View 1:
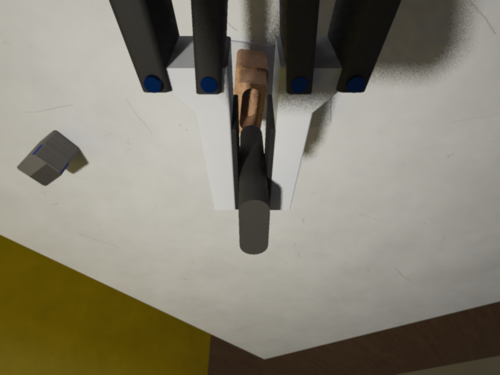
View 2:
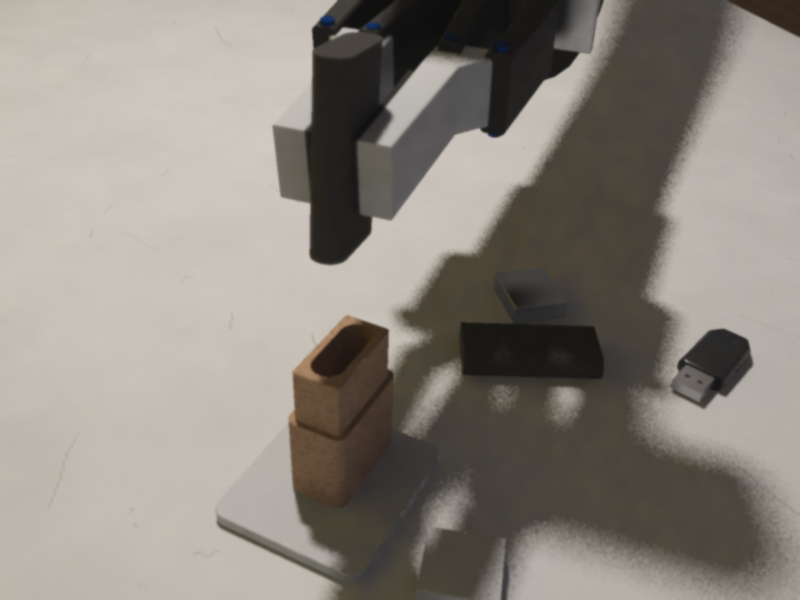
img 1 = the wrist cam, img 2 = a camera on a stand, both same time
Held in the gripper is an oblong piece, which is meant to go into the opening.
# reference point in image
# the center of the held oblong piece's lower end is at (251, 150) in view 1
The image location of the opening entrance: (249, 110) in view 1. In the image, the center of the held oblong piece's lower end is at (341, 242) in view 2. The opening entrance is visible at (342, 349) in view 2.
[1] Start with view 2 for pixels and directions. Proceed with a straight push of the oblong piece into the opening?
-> Not yet. Tilt the oblong piece's rear end 2.4 degrees left and 4.5 degrees toward the camera, pivoting on its leading end. Twist it 6.3 degrees clockwise, as seen from its rear end. Move the oblong piece 0.9 mm away from the camera. Then guide it straight in.
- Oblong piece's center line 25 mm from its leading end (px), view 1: (252, 180)
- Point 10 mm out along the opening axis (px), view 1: (249, 119)
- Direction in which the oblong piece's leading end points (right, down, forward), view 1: [-0.01, -0.61, 0.79]
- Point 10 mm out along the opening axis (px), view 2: (342, 323)
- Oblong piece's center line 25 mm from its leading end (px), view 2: (344, 157)
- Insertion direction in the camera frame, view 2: [-0.03, 0.81, 0.59]
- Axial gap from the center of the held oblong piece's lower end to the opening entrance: 38.5 mm
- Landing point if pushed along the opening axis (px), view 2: (342, 351)
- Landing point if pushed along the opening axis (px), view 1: (250, 111)

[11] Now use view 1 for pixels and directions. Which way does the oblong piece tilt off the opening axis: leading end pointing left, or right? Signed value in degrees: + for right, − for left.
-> -0.5
